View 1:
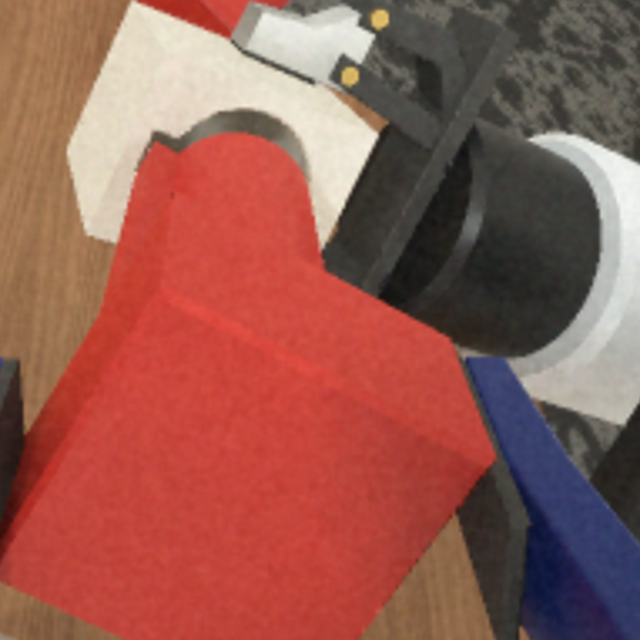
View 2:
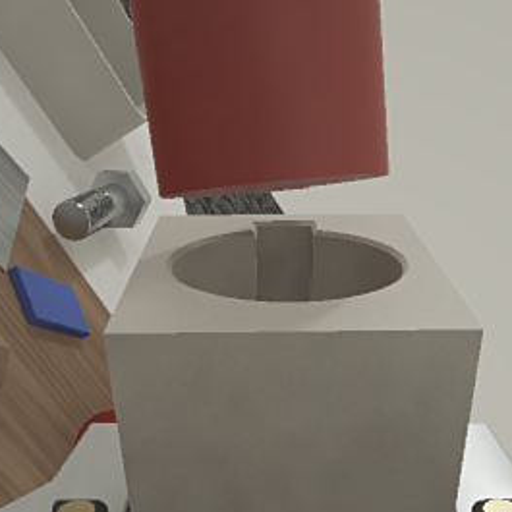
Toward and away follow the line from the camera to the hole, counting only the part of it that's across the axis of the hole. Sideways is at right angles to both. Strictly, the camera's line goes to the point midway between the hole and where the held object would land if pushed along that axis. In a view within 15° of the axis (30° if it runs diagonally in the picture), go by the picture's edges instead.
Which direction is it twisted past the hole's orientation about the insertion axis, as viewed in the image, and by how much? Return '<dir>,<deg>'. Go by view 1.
clockwise,5.0

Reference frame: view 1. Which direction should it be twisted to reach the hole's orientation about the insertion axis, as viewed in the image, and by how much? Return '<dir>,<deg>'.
counterclockwise,5.0

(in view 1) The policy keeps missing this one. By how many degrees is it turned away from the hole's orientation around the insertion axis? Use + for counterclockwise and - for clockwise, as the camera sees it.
-5.0°

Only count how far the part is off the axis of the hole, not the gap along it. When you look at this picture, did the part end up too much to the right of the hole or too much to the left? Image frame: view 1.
left

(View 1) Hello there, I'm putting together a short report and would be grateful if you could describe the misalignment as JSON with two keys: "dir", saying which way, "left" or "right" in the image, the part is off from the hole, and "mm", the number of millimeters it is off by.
{"dir": "left", "mm": 2.7}

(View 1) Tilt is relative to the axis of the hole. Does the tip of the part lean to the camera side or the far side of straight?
It leans to the far side, by 8.0°.

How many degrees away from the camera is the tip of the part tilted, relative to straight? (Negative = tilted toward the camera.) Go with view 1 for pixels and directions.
8.0°

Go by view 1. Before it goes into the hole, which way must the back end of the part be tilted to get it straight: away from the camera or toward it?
The back end must be tilted 8.0° away from the camera.

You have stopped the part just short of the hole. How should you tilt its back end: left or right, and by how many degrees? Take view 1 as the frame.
Right, 12.4°

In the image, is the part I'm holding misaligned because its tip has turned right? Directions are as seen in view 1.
Yes
